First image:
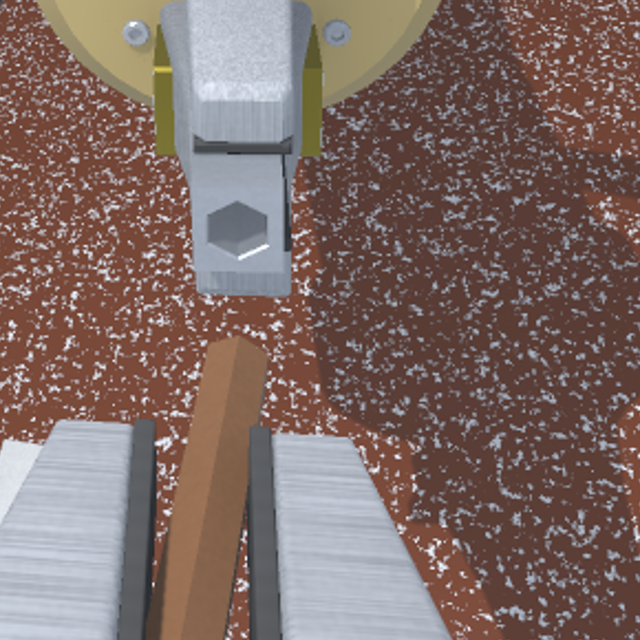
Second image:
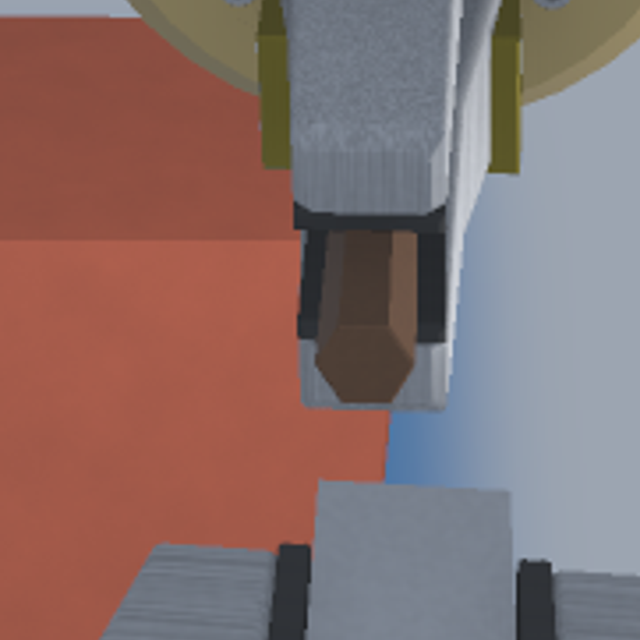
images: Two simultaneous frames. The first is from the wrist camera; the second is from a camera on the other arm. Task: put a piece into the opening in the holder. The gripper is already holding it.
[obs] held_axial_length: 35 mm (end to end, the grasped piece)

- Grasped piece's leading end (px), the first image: [238, 360]
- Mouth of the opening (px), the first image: [237, 230]
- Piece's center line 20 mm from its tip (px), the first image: [208, 518]
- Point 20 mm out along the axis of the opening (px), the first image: [240, 353]
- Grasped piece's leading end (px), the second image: [364, 366]
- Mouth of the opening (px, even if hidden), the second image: [412, 551]
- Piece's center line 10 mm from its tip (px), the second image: [369, 293]
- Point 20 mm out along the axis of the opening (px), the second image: [415, 338]
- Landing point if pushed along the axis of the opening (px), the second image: [355, 551]
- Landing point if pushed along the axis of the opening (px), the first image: [235, 255]

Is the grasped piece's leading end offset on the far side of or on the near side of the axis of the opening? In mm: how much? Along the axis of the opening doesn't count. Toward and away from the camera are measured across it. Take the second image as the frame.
0 mm

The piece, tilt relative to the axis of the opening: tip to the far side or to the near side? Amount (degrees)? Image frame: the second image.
9° to the near side

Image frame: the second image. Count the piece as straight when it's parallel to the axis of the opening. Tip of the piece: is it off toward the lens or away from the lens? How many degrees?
Toward the lens, 9°

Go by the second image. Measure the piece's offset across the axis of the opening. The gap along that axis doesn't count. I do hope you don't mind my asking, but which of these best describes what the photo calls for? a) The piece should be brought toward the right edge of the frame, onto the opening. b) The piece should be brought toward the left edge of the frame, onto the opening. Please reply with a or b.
a

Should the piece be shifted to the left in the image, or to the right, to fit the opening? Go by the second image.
It should be shifted to the right.
